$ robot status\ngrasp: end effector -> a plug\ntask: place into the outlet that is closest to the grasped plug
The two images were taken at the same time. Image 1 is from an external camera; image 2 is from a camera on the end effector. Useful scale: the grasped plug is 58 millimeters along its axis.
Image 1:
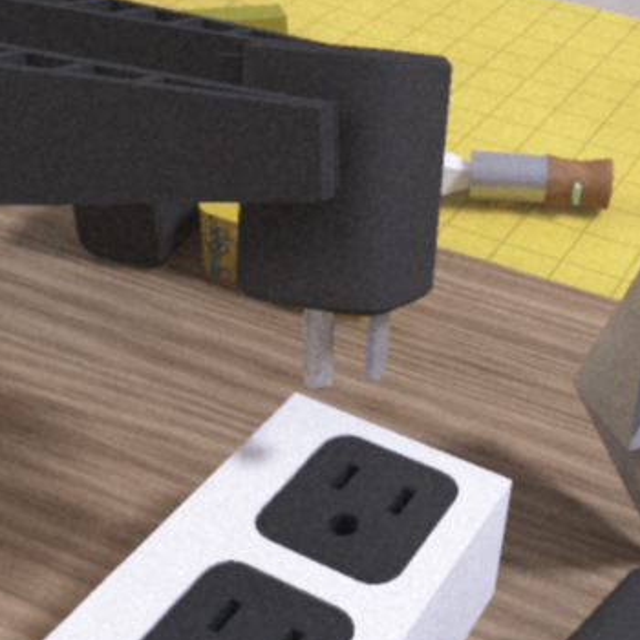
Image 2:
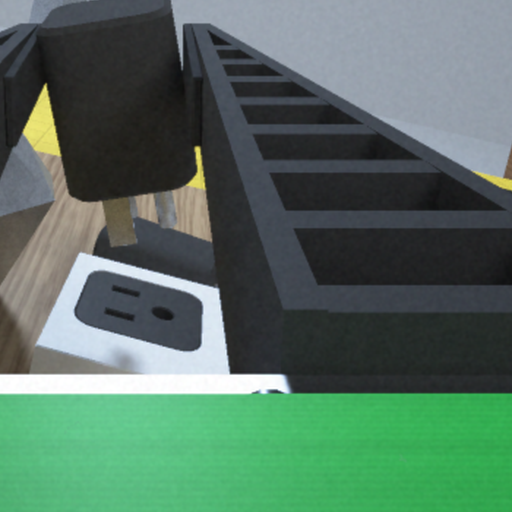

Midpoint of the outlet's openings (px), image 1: [359, 504]
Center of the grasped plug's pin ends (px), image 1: [331, 378]
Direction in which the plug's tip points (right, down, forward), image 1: [-0.09, 0.95, 0.29]
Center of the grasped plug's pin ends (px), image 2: [145, 228]
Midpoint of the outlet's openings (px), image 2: [141, 307]
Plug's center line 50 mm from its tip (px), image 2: [110, 38]
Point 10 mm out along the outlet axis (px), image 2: [149, 271]
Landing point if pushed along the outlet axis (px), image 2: [124, 320]
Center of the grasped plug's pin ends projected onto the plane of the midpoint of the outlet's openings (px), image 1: [330, 476]
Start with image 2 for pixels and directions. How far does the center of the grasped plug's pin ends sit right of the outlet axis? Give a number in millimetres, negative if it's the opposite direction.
-3.7
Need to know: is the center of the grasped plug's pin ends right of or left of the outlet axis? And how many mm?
Left, 3.7 mm
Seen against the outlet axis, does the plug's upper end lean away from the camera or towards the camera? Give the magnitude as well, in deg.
Towards, 10°
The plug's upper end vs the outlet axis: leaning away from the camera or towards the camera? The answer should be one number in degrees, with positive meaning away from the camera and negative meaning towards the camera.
-10
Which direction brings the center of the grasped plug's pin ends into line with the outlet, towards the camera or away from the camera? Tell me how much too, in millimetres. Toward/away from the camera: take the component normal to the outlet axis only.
Away, 8.6 mm
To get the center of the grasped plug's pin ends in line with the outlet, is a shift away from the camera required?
Yes
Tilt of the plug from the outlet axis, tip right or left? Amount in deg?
Right, 21°
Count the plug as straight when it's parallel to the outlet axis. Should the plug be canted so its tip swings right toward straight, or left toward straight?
Left
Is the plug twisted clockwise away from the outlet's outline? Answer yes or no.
No
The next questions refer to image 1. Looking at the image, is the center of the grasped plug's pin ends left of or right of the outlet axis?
Left
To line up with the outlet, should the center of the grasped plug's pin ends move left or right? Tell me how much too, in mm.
Right, 5.6 mm
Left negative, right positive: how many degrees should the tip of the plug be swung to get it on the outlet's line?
3°
